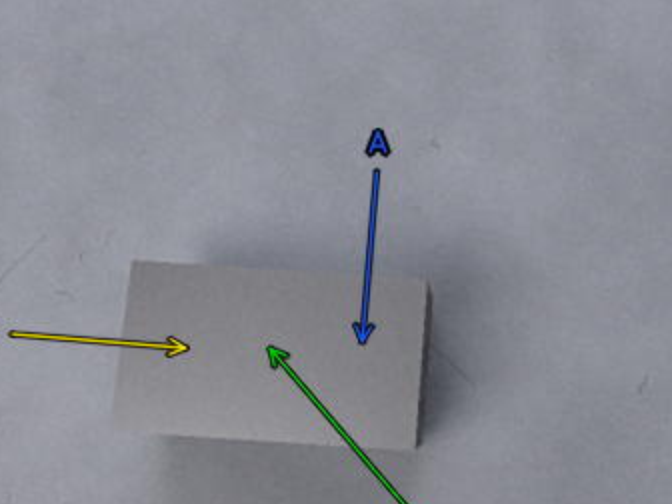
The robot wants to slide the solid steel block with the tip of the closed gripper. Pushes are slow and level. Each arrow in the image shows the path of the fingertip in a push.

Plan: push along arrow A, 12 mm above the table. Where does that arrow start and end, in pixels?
From (376, 170) to (362, 341)

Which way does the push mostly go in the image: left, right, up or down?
down

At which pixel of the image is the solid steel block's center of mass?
(286, 357)

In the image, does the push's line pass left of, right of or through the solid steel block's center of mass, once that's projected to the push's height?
Right of it

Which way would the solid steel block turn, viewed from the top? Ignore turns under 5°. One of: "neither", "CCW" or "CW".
CW
